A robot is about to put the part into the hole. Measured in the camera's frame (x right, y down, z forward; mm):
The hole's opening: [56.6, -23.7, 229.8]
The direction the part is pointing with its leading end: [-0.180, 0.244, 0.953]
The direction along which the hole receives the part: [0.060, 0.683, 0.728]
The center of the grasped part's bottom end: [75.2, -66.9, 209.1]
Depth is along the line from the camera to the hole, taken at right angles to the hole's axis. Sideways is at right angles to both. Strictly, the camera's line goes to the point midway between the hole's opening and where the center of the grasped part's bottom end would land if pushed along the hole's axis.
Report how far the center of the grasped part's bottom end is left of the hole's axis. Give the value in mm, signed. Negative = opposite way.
-15.1

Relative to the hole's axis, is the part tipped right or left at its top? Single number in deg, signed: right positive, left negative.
21.3

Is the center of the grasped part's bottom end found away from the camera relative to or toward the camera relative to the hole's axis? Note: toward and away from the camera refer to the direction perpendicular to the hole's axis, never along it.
Away

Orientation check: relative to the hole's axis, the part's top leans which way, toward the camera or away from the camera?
Toward
